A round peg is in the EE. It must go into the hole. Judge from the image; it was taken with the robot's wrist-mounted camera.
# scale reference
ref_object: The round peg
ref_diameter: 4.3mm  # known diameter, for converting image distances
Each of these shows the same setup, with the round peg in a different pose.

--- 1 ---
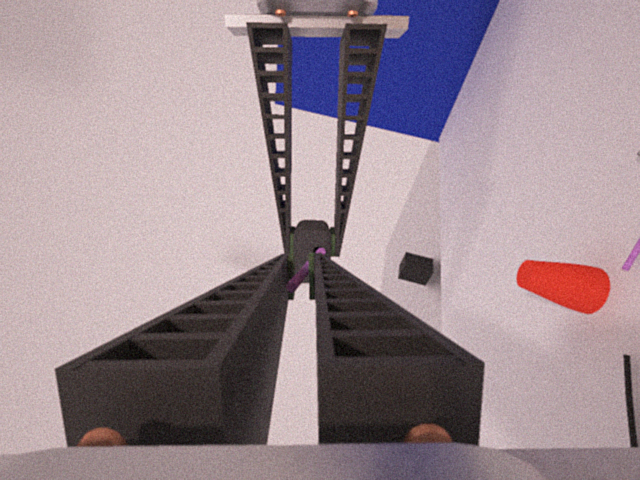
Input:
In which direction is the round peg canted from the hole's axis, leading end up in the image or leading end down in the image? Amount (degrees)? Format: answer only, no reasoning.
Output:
1° up

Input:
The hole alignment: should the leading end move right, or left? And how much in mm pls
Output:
2.0 mm left

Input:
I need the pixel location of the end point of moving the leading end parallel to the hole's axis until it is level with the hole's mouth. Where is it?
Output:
(321, 250)

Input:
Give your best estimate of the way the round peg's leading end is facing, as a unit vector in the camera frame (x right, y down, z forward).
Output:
[0.20, -0.18, 0.96]

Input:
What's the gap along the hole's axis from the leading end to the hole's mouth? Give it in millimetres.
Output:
Unclear when looking along the axis: roughly 0 to 10 mm. A look from the side would help.

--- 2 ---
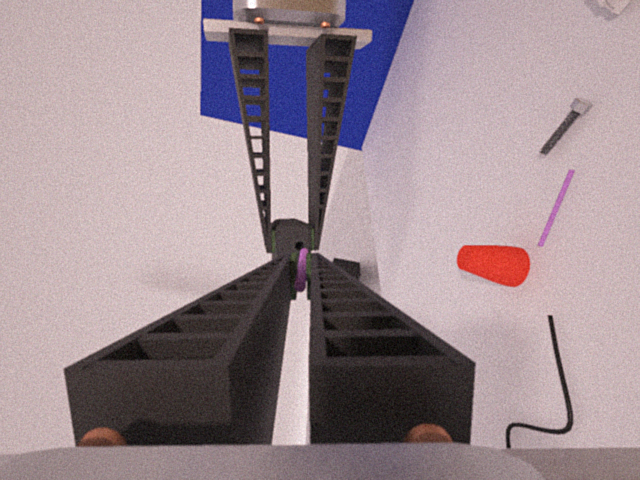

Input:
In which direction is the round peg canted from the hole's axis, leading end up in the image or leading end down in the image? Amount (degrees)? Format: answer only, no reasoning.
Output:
2° up

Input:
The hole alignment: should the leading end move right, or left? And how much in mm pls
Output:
0.1 mm left

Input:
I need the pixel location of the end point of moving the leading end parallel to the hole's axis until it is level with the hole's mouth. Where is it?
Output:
(299, 248)

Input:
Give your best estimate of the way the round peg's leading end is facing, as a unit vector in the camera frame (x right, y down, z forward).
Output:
[0.01, -0.18, 0.98]

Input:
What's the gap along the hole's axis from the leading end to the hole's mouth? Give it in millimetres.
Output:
Unclear when looking along the axis: roughly 0 to 20 mm. A look from the side would help.

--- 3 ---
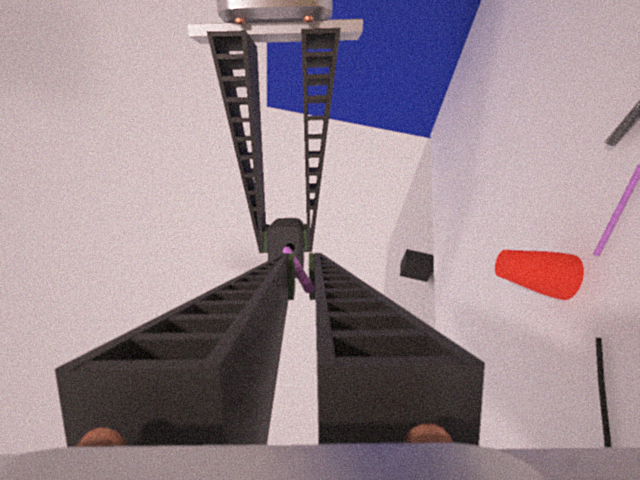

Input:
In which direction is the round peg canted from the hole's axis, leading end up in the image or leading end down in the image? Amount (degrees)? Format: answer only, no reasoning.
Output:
2° up

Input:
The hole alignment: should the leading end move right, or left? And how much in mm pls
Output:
1.2 mm right

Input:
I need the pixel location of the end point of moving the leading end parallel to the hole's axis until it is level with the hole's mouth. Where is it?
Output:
(288, 246)

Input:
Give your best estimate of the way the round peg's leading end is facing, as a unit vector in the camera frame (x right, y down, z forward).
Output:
[-0.19, -0.20, 0.96]

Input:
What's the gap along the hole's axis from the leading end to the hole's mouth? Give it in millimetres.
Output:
Unclear when looking along the axis: roughly 0 to 18 mm. A look from the side would help.

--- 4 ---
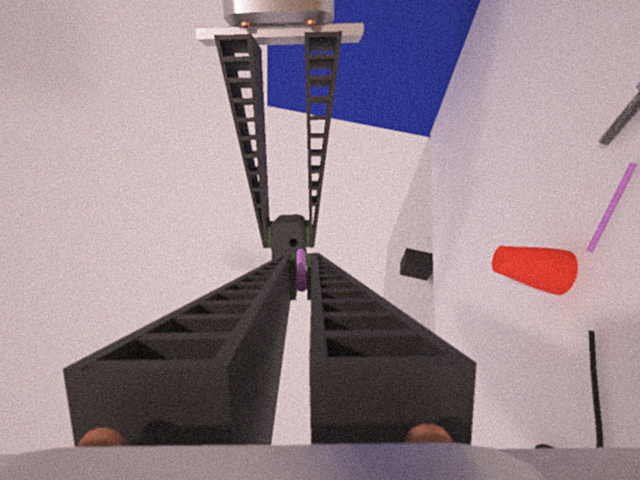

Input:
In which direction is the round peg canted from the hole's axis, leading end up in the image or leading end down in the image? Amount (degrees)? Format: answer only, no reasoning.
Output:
0°

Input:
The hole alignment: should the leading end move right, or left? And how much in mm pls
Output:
5.5 mm left

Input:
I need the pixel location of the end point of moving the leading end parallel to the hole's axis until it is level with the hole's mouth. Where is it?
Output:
(302, 246)

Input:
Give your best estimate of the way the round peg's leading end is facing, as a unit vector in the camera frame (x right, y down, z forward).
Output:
[-0.03, -0.17, 0.98]

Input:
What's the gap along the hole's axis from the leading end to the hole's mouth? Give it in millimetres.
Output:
Unclear when looking along the axis: roughly 2 to 26 mm. A look from the side would help.

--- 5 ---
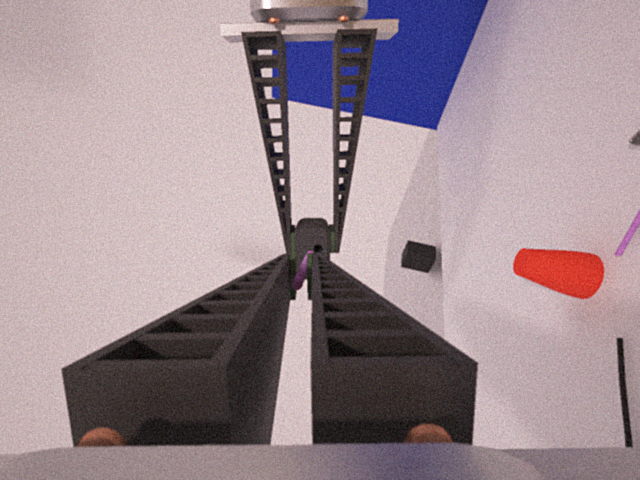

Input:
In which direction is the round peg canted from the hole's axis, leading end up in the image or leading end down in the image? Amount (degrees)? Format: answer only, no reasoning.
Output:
3° down

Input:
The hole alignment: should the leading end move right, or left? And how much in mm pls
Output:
4.5 mm right

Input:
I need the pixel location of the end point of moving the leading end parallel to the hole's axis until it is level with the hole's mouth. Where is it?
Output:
(310, 250)

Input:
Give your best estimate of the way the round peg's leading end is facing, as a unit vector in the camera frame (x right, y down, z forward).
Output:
[0.08, -0.15, 0.99]

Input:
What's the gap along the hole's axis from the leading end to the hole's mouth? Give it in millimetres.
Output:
Unclear when looking along the axis: roughly 0 to 18 mm. A look from the side would help.

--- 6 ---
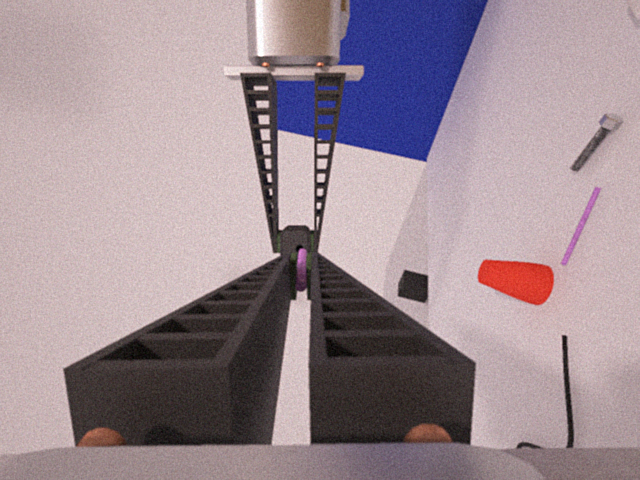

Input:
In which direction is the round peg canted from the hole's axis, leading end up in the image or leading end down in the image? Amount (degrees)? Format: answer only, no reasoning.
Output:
3° up

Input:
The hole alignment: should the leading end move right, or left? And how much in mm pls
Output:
3.7 mm left

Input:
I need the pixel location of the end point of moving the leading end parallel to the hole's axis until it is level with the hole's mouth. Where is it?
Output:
(304, 242)

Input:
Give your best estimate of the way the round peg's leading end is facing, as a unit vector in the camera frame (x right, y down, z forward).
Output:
[-0.01, -0.17, 0.98]

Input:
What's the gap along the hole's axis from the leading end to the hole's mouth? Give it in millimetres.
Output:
Unclear when looking along the axis: roughly 31 to 58 mm. A look from the side would help.

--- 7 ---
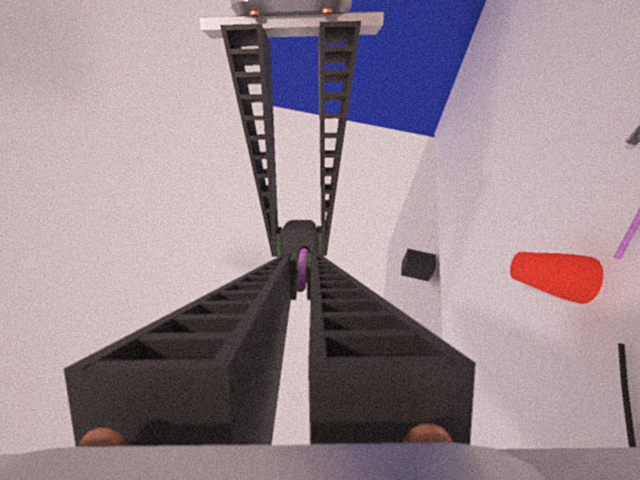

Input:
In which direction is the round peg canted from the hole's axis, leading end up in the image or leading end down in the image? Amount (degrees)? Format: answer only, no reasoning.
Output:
0°

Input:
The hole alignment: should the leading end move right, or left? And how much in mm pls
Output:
0.0 mm

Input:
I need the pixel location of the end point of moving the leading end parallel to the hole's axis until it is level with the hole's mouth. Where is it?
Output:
(304, 251)

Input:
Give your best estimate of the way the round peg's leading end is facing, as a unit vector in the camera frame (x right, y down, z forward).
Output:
[0.01, -0.18, 0.98]

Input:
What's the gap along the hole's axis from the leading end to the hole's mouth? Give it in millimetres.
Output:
Unclear when looking along the axis: roughly 0 to 9 mm. A look from the side would help.

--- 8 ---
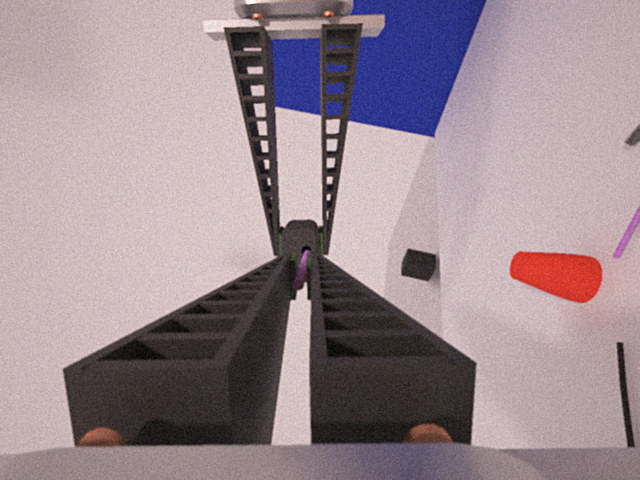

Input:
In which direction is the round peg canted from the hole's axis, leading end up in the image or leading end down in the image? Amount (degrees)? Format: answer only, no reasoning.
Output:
2° down

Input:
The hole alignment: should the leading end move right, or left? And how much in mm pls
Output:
1.0 mm left

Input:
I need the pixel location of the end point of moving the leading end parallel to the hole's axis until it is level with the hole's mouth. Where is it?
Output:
(307, 252)

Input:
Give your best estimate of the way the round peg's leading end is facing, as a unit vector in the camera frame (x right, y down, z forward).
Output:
[0.05, -0.15, 0.99]

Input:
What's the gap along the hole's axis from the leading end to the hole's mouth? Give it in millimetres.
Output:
Unclear when looking along the axis: roughly 0 to 11 mm. A look from the side would help.
